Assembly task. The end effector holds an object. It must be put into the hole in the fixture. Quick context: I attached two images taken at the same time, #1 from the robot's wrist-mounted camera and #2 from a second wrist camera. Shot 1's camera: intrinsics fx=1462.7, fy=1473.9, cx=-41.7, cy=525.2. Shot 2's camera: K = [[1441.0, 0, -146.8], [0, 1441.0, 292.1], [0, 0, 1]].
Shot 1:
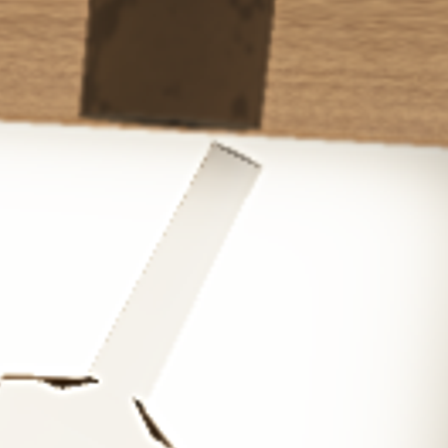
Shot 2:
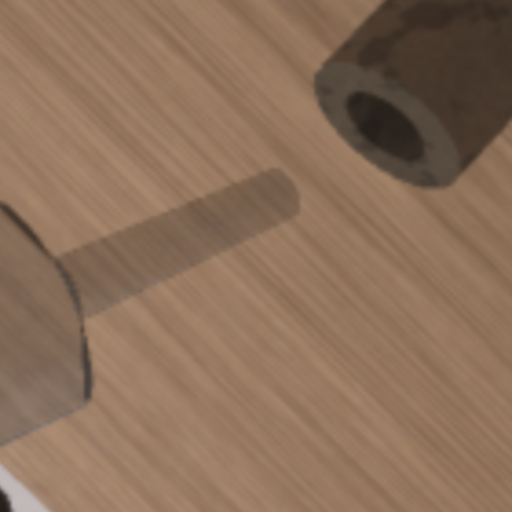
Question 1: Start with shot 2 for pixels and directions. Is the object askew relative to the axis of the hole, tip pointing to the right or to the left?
Right
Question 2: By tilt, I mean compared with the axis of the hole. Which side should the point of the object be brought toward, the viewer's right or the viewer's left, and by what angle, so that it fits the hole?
The viewer's left, 20°
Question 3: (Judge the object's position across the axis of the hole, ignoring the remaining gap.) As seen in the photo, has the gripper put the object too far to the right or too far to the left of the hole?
It has put it too far to the left.
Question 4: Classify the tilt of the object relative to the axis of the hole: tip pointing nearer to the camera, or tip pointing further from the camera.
Further
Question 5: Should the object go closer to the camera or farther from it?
Closer
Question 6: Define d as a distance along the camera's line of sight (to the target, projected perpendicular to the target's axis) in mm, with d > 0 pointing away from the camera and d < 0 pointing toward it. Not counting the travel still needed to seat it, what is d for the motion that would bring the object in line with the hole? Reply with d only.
-19
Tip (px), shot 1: (238, 154)
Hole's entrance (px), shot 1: (169, 122)
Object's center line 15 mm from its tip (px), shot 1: (149, 324)
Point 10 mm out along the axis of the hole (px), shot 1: (153, 272)
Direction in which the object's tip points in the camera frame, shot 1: [0.44, -0.87, -0.24]
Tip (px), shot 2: (283, 192)
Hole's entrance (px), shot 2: (384, 126)
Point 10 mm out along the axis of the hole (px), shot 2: (291, 224)
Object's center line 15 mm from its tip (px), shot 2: (130, 261)
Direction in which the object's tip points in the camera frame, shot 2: [0.90, -0.39, 0.21]
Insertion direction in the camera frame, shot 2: [0.70, -0.70, 0.13]
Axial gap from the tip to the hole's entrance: 1 mm
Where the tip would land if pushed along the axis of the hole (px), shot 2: (291, 184)
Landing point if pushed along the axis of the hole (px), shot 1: (239, 141)
